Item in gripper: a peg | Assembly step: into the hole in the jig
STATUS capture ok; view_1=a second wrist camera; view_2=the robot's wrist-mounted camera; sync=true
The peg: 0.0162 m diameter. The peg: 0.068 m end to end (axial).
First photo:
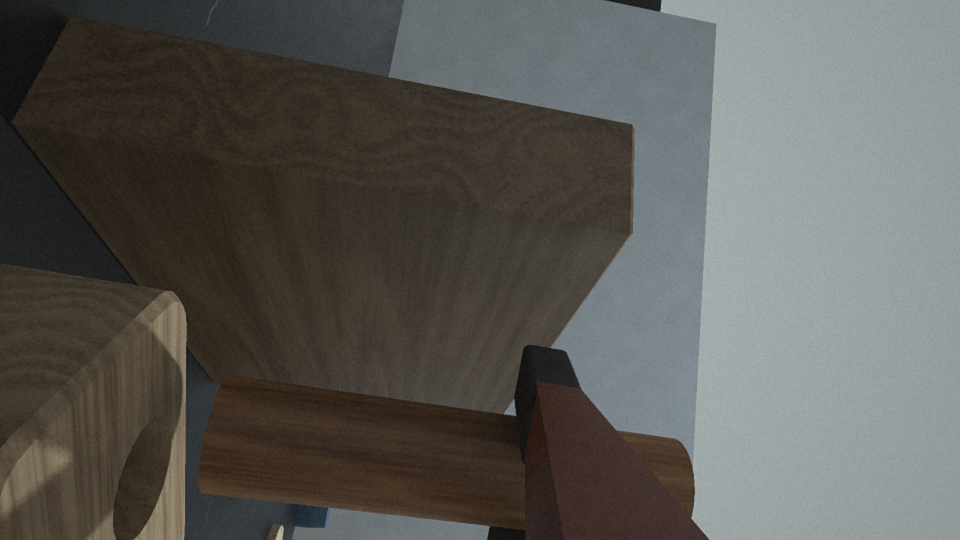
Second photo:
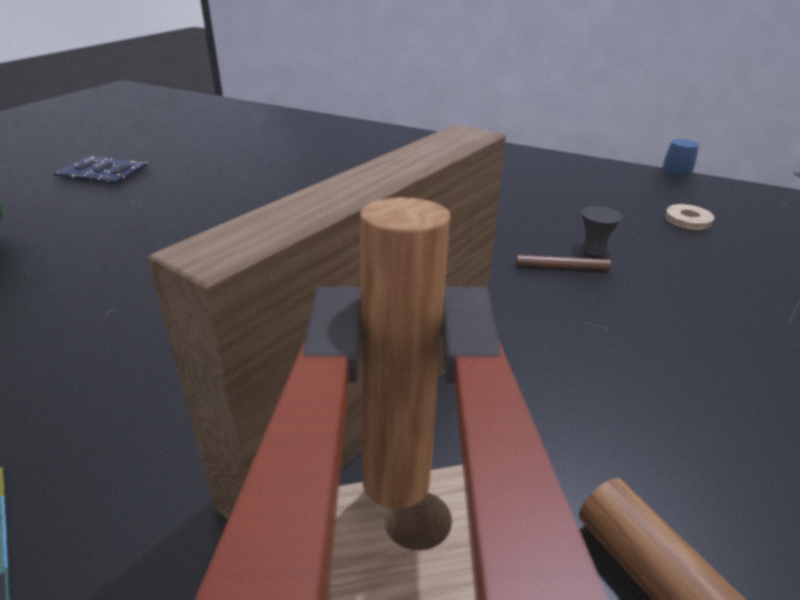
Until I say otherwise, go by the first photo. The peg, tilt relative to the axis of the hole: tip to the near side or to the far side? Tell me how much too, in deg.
4° to the near side
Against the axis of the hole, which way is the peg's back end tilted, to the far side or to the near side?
far side
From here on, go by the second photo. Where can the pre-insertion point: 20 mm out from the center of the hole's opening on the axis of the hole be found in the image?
x=420, y=462
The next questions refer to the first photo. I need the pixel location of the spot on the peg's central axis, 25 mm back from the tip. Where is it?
x=394, y=455
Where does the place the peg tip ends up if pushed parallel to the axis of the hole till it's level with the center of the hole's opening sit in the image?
x=165, y=425
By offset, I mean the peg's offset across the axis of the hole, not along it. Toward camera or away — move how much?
2 mm toward the camera.
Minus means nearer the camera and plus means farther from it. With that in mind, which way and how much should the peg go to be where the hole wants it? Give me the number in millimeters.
-2 mm
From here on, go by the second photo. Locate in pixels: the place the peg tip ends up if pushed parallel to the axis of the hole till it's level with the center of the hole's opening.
x=396, y=500
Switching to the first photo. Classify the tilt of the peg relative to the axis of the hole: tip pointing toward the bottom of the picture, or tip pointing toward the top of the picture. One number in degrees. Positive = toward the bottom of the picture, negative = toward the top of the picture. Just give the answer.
1
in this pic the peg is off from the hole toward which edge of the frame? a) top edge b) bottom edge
a
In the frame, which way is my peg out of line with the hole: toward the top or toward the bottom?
top
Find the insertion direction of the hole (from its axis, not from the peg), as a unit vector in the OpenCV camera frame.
[-0.98, -0.17, -0.08]
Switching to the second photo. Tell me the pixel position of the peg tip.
x=396, y=481
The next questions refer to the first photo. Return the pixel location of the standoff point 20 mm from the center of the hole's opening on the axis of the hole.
x=296, y=499
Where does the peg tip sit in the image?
x=217, y=432
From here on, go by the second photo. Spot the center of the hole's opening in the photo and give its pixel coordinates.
x=417, y=519
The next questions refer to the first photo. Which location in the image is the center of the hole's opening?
x=144, y=478
